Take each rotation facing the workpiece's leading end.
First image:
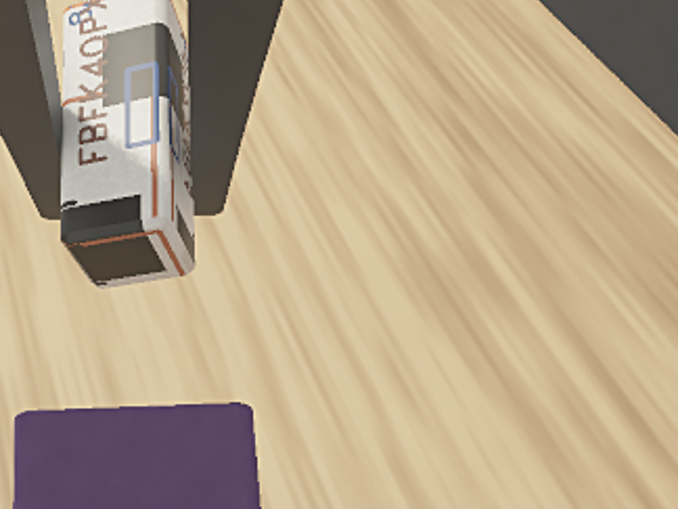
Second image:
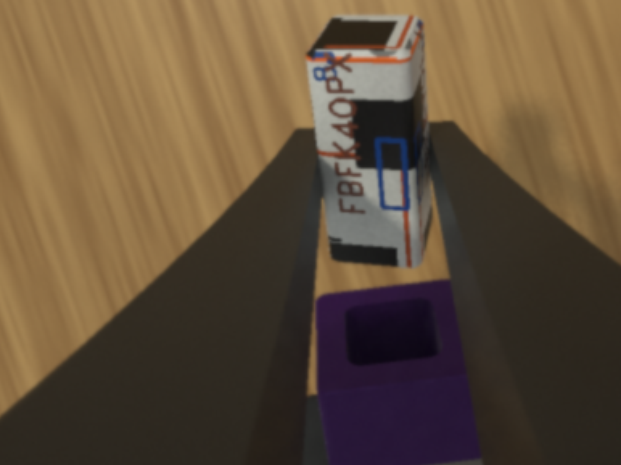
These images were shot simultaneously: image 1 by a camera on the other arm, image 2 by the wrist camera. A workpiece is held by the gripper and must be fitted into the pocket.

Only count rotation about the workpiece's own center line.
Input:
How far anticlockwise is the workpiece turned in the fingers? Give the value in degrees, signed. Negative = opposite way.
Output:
13
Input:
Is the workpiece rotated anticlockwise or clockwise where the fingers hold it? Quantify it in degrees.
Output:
13 degrees anticlockwise
